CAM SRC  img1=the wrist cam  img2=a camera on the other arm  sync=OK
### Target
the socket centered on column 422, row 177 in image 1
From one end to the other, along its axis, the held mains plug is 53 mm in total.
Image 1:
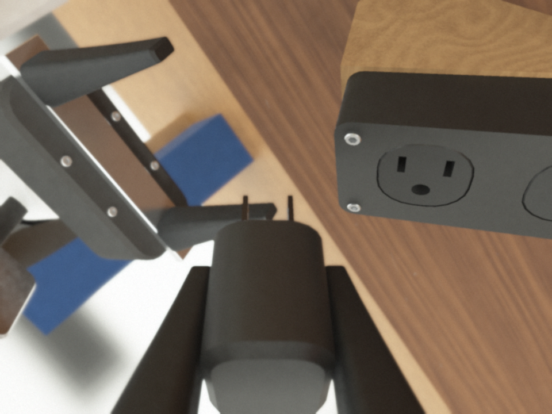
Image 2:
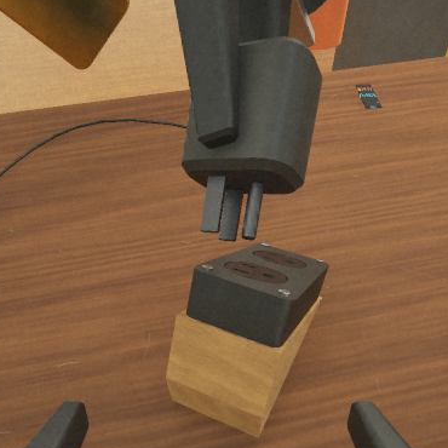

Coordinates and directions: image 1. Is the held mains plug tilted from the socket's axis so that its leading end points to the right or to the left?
left
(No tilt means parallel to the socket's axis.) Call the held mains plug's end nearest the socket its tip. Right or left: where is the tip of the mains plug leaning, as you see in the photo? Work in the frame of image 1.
left
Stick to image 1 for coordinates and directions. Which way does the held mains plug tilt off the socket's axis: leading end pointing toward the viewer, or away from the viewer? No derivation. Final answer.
away
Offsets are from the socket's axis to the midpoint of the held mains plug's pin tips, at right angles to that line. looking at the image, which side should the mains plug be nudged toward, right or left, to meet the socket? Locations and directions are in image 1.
right
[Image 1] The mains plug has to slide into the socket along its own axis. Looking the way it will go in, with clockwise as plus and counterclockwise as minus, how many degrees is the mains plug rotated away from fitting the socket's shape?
+8°
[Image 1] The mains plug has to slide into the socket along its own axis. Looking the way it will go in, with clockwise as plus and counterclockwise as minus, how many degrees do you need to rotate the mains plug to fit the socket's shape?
-8°
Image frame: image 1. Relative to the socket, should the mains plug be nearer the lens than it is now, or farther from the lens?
Nearer
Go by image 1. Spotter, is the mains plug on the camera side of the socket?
No
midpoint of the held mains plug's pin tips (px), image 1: [267, 214]
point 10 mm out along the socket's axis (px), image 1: [419, 205]
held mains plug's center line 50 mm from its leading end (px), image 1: [267, 380]
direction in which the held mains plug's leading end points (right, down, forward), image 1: [0.00, -0.72, 0.70]
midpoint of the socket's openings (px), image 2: [256, 271]
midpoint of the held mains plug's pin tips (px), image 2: [232, 237]
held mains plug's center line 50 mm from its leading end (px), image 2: [258, 77]
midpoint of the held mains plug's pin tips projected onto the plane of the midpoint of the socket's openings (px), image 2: [220, 292]
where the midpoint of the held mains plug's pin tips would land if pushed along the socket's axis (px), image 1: [283, 164]
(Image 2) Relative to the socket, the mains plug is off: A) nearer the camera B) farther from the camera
A
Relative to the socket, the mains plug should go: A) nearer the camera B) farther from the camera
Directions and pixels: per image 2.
B
